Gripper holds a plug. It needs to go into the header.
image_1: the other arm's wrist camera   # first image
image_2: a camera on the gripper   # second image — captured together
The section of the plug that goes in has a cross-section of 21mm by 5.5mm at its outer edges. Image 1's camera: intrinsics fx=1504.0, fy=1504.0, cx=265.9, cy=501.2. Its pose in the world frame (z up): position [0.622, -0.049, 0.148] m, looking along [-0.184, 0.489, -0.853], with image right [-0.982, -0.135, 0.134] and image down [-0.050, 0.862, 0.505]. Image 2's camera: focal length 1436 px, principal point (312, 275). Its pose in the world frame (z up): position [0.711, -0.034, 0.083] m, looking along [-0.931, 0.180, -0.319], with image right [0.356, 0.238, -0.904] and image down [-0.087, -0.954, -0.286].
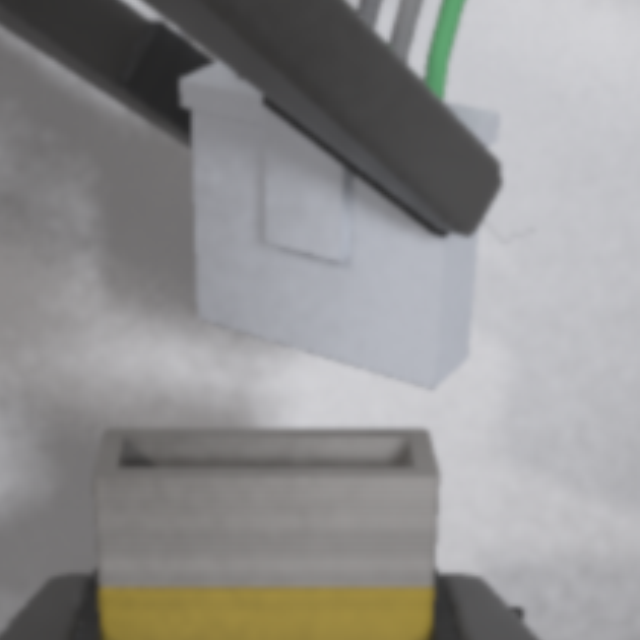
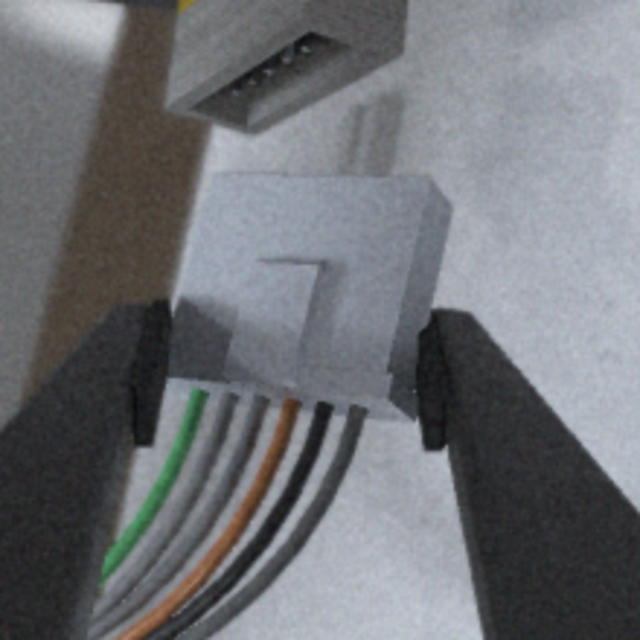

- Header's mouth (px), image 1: (266, 452)

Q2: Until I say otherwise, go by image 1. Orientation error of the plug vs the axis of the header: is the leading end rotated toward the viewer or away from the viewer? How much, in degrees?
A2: Away, 9°

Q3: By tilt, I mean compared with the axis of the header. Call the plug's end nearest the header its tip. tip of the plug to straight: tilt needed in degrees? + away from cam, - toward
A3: -9°

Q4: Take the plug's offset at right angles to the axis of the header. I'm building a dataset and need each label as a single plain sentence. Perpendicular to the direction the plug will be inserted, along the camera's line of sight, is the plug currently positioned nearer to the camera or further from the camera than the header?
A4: It is positioned further from the camera.

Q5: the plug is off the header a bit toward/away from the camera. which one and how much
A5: away, 9.0 mm
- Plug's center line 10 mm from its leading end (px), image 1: (332, 220)
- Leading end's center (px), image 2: (331, 187)
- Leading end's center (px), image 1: (329, 341)

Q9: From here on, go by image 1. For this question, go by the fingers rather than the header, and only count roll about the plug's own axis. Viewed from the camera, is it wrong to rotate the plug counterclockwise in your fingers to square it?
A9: Yes

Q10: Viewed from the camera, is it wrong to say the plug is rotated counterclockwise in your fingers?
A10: No
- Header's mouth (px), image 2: (275, 83)
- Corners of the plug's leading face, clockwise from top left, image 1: (197, 321), (236, 296), (468, 362), (434, 392)
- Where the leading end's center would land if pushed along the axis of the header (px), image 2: (337, 128)
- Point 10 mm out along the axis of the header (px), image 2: (262, 199)
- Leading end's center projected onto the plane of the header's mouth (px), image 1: (328, 407)
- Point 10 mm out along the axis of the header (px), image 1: (266, 321)
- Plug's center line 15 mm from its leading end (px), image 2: (290, 349)

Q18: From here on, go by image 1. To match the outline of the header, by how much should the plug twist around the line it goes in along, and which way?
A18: Anticlockwise, 33°.

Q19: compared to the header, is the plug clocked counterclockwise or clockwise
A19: clockwise
